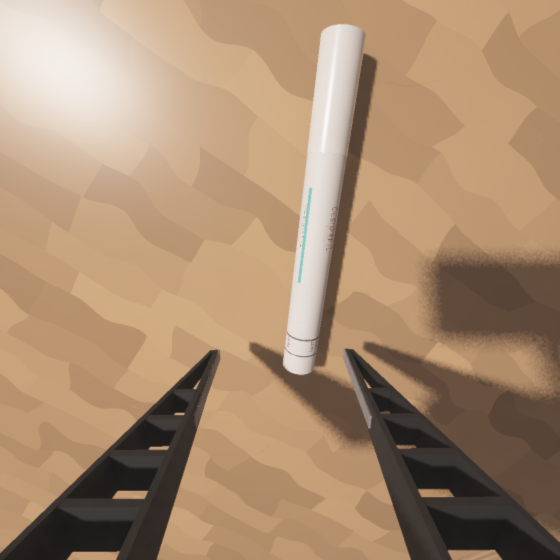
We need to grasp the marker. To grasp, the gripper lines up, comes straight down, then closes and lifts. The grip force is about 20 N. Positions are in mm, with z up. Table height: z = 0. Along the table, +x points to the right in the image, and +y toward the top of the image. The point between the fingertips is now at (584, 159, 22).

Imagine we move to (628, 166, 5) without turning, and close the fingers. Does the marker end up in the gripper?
No.

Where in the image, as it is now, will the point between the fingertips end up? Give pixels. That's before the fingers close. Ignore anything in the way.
(368, 323)
